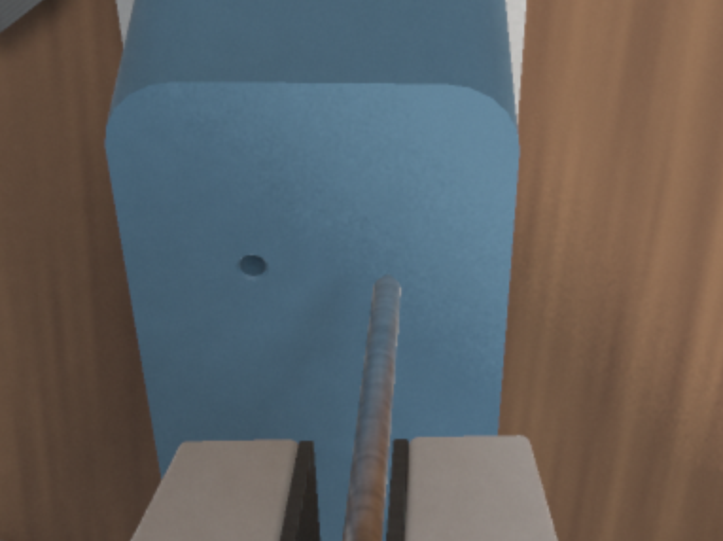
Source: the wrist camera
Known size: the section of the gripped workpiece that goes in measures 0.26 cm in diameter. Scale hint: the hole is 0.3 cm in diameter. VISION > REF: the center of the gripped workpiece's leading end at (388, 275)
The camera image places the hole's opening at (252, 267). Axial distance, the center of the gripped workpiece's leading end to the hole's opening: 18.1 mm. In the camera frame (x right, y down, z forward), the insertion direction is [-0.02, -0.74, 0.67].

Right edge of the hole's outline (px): (266, 268)
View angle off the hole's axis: 40 degrees
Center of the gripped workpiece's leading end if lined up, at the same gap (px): (241, 381)
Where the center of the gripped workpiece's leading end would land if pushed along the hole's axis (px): (389, 162)

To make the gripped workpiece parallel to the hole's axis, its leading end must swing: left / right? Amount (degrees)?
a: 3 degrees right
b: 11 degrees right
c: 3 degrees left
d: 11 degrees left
c

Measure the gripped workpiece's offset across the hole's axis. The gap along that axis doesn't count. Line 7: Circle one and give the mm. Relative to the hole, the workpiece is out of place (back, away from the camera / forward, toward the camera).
Forward, toward the camera, 16 mm

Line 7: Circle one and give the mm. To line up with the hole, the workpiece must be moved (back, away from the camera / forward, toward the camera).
Back, away from the camera, 16 mm

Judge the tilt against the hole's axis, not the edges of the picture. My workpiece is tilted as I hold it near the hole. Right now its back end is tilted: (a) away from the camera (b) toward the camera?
b

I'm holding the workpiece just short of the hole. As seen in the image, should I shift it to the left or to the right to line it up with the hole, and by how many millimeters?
To the left, 14 mm

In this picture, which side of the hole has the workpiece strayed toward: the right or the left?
It has strayed toward the right.
